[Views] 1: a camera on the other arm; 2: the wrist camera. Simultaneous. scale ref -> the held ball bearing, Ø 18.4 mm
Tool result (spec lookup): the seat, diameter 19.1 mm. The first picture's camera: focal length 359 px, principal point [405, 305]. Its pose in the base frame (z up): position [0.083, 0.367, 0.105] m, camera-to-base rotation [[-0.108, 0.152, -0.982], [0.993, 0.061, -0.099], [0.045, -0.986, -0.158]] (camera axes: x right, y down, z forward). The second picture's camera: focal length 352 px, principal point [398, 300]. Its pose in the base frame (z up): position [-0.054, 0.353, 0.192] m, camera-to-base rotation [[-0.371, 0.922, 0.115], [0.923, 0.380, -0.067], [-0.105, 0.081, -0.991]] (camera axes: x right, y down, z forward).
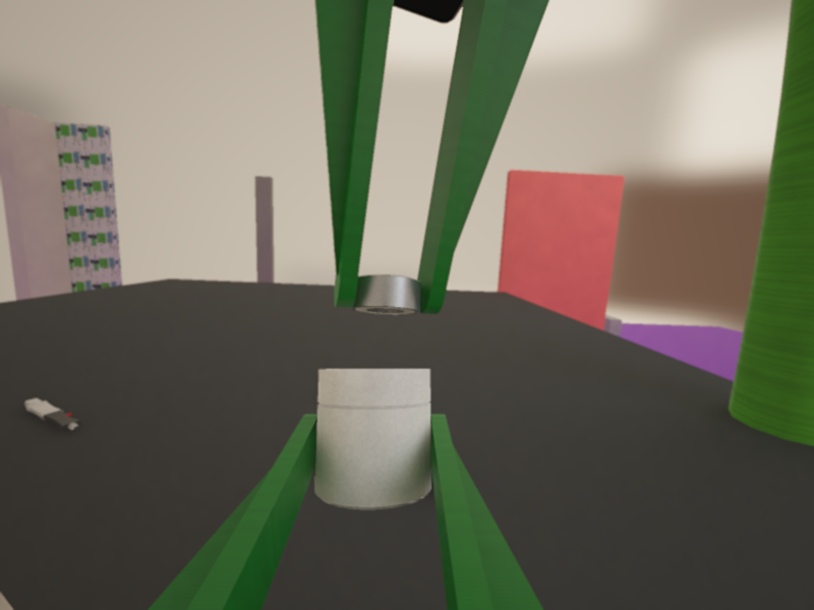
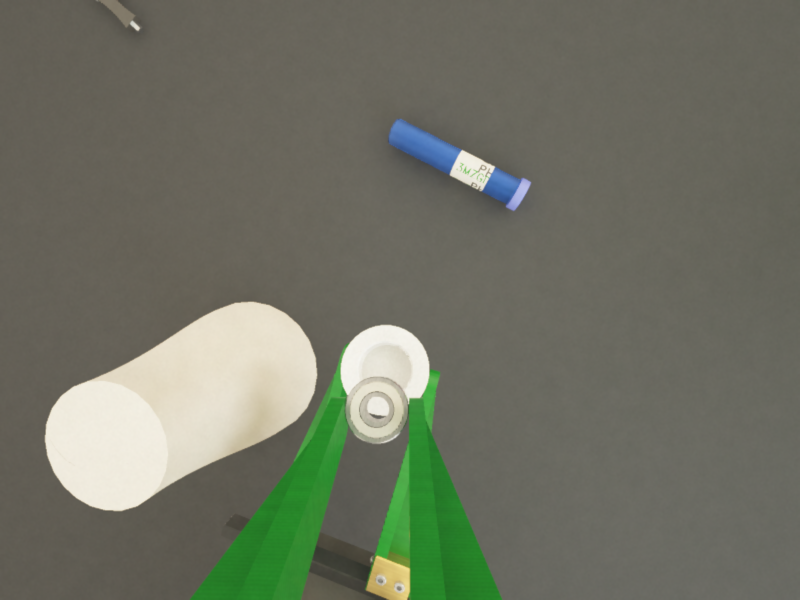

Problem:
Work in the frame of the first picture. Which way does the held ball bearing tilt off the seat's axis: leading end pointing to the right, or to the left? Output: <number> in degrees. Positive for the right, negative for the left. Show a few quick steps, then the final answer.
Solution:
Leading end at [385, 310]
10 mm back along its center line: [387, 273]
If it were straight, that would be at [385, 274]
The difference has a component of 1.5 px to the right
At about 3.74 px/mm, that's 1.5 / 3.74 = 0.4 mm
Its rear end leans asin(0.4 / 10) = 2° that way, so its leading end points to the left
Final answer: -2
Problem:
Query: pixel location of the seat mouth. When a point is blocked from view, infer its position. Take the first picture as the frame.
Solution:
[375, 369]
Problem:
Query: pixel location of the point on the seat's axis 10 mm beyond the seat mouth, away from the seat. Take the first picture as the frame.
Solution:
[375, 334]
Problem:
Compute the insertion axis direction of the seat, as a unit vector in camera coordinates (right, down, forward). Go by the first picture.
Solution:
[0.00, 0.98, -0.18]
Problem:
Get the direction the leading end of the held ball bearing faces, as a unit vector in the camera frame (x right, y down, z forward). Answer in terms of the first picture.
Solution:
[-0.04, 0.99, -0.14]
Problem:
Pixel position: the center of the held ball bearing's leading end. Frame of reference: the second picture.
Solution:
[378, 407]
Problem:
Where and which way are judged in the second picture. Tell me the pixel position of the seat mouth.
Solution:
[384, 369]
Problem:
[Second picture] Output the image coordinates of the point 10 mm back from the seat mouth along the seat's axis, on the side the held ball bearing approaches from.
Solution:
[381, 367]
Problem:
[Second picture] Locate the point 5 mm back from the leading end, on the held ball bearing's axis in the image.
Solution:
[377, 408]
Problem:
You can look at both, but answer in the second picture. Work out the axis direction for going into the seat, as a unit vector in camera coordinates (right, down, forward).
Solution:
[0.05, 0.25, 0.97]
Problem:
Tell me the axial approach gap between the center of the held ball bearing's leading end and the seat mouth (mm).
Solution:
15.1
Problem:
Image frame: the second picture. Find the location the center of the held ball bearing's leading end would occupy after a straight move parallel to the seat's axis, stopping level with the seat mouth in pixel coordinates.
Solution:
[383, 405]
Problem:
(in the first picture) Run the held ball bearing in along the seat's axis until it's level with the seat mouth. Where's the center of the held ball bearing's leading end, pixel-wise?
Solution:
[384, 369]
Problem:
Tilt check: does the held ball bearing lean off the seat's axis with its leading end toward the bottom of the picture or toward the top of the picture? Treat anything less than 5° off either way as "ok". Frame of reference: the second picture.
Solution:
ok
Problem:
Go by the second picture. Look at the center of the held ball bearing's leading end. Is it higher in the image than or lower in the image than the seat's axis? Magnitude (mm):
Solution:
12.3 mm lower
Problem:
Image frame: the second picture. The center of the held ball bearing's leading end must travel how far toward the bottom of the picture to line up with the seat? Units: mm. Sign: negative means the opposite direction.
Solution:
-12.3
